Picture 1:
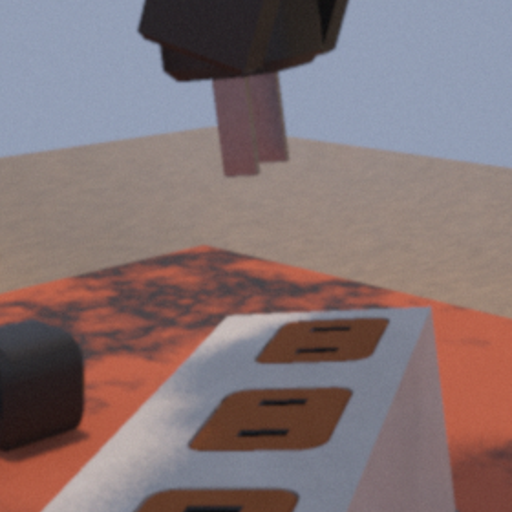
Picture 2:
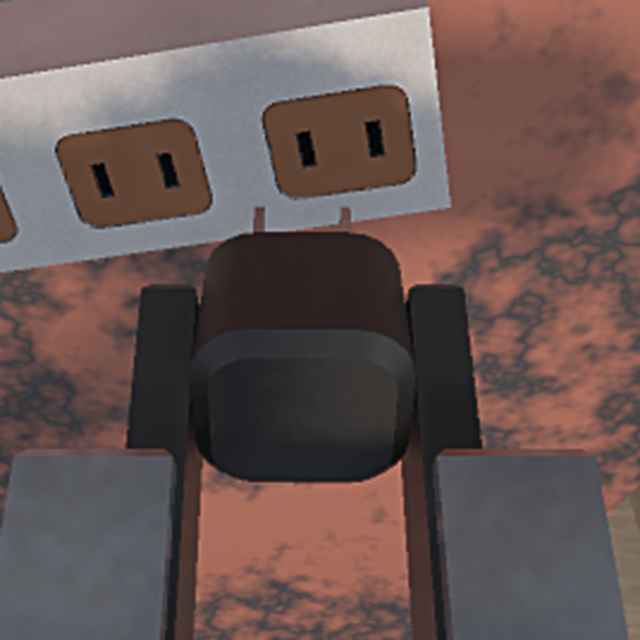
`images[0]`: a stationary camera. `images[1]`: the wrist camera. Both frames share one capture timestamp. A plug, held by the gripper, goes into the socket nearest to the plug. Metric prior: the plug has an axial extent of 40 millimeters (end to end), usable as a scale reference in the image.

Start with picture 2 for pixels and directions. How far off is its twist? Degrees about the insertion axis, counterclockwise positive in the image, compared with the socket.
-10.5
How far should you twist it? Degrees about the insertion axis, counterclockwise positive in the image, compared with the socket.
+10.5
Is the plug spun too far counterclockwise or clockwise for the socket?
Clockwise
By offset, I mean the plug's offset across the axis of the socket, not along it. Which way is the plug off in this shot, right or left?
It's off to the left.
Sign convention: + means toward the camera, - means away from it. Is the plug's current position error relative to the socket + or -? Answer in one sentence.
The error is +.
